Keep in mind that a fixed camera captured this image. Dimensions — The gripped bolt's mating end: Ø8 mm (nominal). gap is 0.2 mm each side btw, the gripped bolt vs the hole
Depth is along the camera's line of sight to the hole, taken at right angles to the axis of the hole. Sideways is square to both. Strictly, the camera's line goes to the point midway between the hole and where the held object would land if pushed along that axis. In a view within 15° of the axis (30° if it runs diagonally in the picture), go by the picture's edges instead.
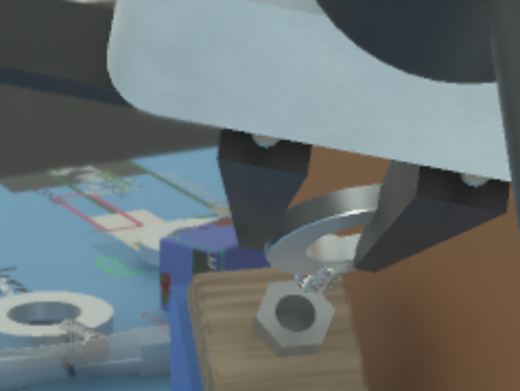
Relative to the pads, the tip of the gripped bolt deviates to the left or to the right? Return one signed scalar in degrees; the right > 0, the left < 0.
-8
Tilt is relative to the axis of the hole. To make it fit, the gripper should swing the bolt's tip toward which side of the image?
Right
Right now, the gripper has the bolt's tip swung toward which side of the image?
Left
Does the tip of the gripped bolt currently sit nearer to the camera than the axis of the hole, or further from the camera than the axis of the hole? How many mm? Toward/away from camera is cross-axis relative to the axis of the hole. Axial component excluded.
2 mm further
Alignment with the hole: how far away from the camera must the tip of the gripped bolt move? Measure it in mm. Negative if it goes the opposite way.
-2
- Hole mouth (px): [295, 313]
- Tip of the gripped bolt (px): [313, 277]
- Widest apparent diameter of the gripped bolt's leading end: 39 px
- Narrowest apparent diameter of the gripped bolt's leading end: 34 px
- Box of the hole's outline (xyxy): [275, 294, 315, 331]
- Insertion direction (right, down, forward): [-0.11, 0.43, 0.90]
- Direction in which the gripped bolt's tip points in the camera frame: [-0.22, 0.36, 0.91]
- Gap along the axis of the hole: 13 mm
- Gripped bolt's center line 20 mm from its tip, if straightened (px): [334, 231]
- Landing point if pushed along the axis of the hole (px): [300, 305]
